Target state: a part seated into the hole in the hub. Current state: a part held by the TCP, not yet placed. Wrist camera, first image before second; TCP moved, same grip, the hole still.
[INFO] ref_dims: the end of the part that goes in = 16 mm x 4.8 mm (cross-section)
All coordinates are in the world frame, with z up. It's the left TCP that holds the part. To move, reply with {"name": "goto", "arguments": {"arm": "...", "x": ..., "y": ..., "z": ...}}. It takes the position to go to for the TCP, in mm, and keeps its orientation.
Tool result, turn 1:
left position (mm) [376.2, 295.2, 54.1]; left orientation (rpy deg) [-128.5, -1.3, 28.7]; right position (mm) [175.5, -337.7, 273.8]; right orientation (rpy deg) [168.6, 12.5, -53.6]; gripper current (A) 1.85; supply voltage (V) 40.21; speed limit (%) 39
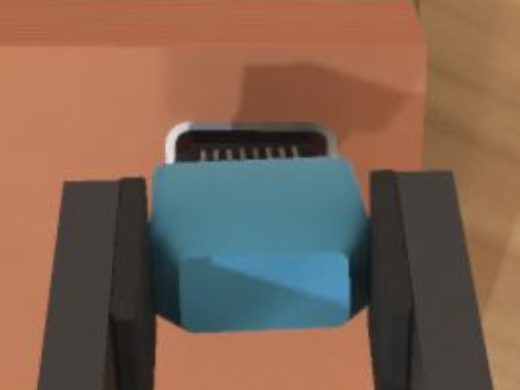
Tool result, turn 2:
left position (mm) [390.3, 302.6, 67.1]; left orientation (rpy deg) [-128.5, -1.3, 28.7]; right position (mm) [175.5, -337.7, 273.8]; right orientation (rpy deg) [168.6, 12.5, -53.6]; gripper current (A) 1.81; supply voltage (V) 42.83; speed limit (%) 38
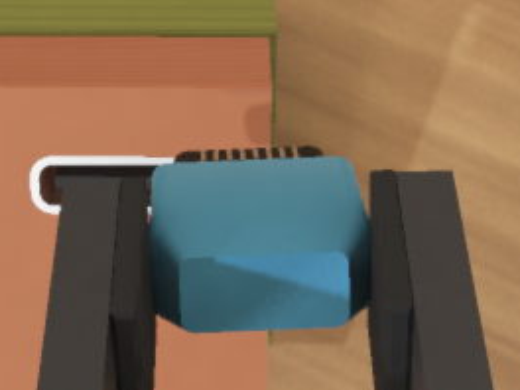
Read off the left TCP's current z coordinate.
67.1 mm
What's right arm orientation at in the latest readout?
[168.6, 12.5, -53.6]
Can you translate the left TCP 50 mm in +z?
{"name": "goto", "arguments": {"arm": "left", "x": 390.3, "y": 302.6, "z": 117.1}}
